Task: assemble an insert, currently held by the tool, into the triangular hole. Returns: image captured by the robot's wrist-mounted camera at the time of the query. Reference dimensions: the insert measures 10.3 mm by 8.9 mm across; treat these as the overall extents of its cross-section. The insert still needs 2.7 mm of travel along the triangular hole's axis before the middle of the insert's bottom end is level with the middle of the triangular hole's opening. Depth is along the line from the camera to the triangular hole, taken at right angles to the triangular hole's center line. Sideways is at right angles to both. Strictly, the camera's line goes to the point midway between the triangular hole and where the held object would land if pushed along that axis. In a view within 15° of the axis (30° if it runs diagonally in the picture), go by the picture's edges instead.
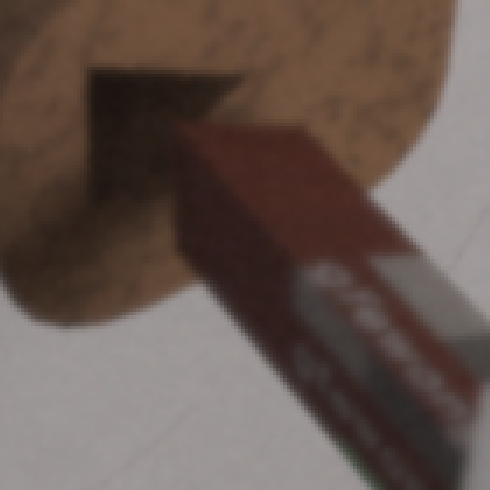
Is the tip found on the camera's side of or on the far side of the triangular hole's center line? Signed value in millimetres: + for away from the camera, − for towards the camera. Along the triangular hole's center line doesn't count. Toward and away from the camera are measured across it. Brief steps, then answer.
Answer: Tip at x=218, y=166, triangular hole at x=143, y=120
Gap along the axis ≈ 2.7 mm
Pushed straight in, it lands at x=194, y=136
Its miss has a component of 43.8 px away from the camera
Scale that way ≈ 10.33 px/mm
Offset = 43.8 / 10.33 = 4.2 mm
Answer: +4.2

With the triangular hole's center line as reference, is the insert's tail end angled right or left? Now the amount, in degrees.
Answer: Right, 2°

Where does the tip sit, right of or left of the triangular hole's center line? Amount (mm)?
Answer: Right, 1.7 mm
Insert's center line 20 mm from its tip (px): x=433, y=409
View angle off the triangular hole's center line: 53°
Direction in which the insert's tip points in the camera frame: [-0.59, -0.49, 0.64]
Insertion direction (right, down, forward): [-0.56, -0.53, 0.64]
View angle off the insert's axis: 55°
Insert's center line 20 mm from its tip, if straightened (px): x=421, y=423
